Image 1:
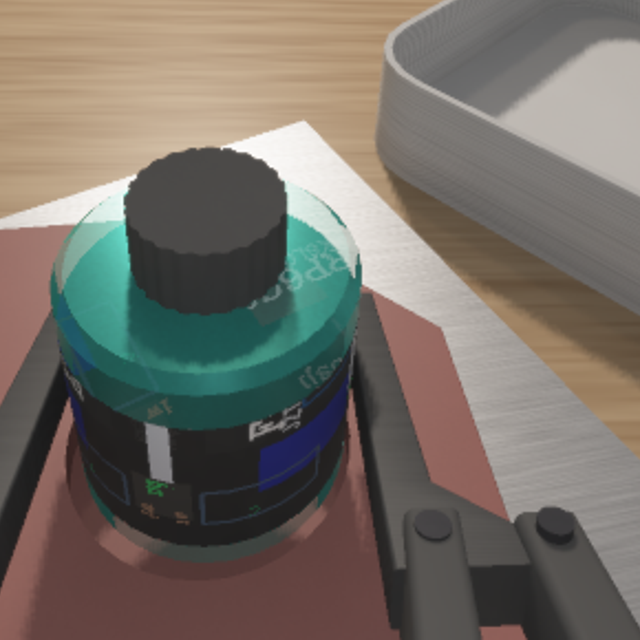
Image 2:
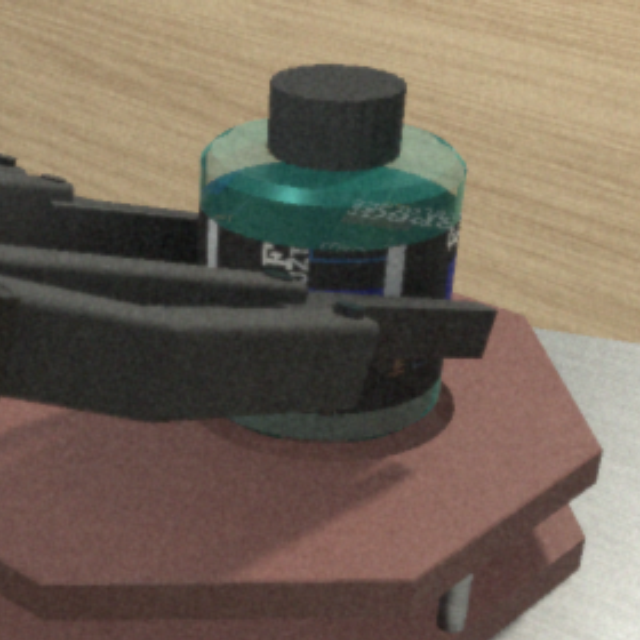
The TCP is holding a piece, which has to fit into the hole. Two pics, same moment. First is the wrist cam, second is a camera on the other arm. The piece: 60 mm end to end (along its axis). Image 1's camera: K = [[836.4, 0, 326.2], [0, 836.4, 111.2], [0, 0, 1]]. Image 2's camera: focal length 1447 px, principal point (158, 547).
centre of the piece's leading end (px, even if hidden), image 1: (216, 438)
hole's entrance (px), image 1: (210, 435)
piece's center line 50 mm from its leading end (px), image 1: (208, 245)
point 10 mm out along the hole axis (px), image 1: (209, 403)
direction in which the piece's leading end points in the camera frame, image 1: [-0.05, 0.82, 0.58]
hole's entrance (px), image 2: (318, 395)
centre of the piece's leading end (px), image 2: (315, 390)
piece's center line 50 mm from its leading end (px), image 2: (334, 137)
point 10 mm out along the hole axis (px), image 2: (322, 349)
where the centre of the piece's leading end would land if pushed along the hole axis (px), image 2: (315, 400)
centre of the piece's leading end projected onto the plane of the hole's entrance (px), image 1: (216, 446)

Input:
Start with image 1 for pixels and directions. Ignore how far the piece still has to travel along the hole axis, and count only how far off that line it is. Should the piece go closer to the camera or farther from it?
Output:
Farther

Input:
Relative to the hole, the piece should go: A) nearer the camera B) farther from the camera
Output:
B

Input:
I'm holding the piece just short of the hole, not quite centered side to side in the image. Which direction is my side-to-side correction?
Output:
Leftward.

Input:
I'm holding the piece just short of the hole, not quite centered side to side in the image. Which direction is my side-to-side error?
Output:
Rightward.
